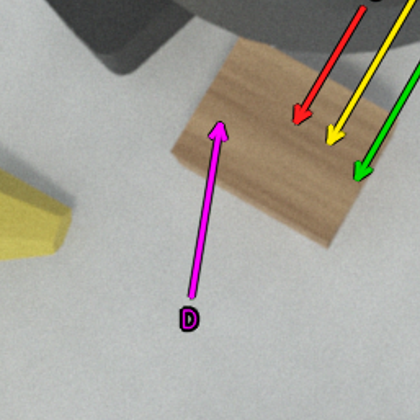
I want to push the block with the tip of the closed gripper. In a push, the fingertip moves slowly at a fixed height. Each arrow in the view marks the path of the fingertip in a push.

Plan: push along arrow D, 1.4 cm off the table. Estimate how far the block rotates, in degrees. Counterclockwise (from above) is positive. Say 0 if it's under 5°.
-43

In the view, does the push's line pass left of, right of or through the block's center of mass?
Left of it

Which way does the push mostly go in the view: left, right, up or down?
up

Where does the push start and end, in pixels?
From (191, 296) to (220, 124)
